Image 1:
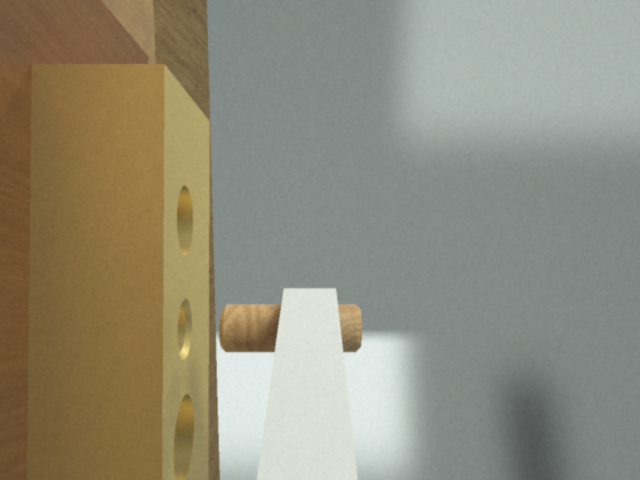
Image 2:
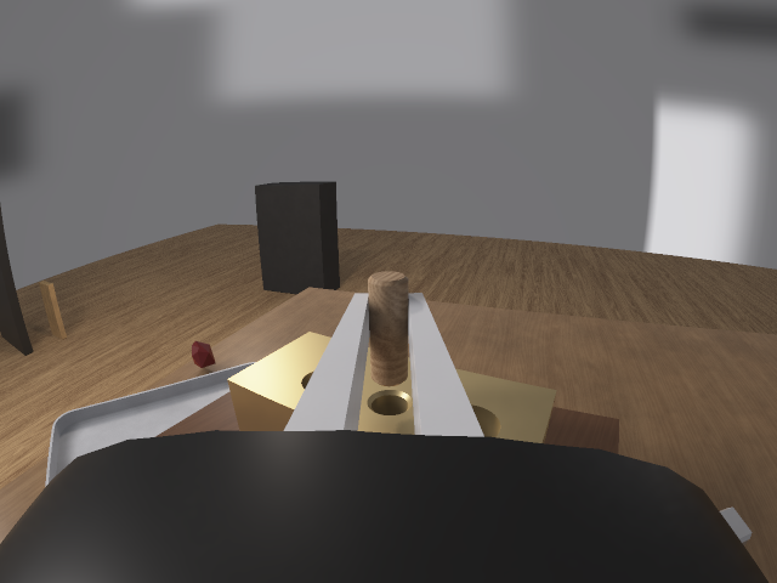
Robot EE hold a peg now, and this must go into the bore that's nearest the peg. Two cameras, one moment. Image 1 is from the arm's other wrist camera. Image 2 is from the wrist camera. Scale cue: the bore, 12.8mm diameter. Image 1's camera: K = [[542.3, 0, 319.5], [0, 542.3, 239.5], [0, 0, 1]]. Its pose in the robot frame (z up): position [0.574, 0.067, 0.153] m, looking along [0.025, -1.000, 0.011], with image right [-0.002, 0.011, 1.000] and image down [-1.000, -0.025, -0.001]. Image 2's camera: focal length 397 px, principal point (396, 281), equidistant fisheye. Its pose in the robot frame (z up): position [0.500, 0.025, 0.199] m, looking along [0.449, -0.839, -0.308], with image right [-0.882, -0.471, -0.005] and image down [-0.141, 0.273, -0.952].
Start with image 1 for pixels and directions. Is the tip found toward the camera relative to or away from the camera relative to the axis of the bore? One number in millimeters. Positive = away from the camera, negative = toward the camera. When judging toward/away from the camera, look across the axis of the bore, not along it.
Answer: 0
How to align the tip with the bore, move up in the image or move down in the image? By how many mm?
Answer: 0 mm
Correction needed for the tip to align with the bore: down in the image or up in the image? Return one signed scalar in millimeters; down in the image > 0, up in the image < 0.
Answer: 0
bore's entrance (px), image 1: (185, 328)
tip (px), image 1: (222, 328)
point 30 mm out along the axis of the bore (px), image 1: (301, 328)
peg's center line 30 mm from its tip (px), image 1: (338, 328)
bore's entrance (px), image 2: (389, 402)
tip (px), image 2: (389, 378)
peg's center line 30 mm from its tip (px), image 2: (388, 293)
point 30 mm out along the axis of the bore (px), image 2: (388, 322)
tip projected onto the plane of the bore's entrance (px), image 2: (389, 401)
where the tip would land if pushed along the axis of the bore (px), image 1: (185, 328)
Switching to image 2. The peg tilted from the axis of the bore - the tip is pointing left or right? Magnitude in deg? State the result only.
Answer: 0 degrees
